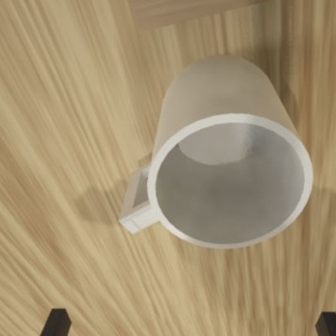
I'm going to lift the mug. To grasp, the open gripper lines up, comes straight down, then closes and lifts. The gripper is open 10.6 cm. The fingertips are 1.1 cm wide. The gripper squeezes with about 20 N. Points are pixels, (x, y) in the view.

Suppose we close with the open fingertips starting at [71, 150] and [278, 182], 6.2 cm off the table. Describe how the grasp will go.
A finger hits the mug on the way in.
